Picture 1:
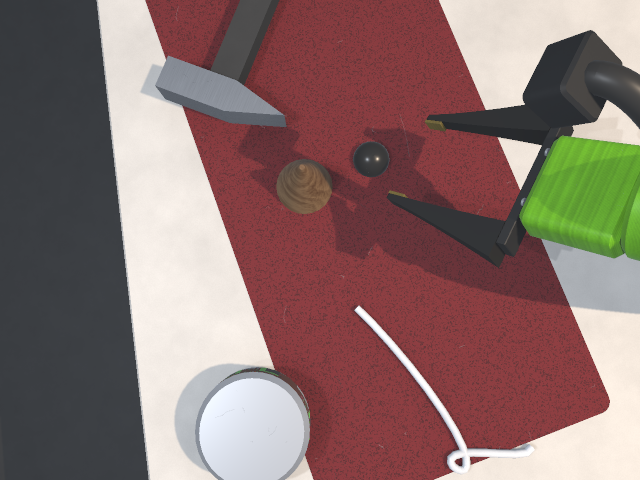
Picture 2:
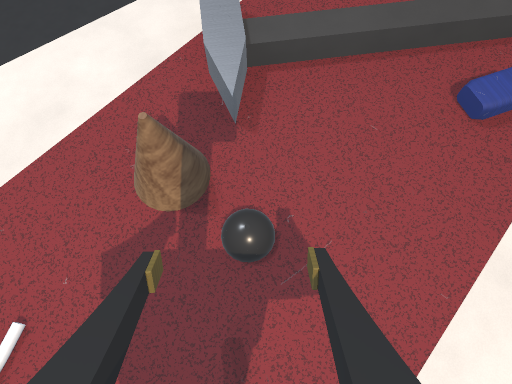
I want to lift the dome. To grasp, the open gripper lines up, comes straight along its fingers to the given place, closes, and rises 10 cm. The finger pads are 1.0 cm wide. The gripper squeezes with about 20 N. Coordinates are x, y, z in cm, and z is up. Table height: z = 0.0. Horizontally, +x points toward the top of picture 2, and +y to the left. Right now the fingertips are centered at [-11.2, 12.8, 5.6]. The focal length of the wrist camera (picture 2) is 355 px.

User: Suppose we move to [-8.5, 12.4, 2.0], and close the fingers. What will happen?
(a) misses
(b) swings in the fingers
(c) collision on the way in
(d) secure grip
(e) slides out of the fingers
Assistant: a

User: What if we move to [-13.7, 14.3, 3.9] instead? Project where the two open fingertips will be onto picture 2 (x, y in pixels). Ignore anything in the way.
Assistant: [128, 327] and [268, 325]

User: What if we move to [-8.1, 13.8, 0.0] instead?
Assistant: [174, 230] and [274, 228]

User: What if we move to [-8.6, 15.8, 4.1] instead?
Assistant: [112, 211] and [235, 209]
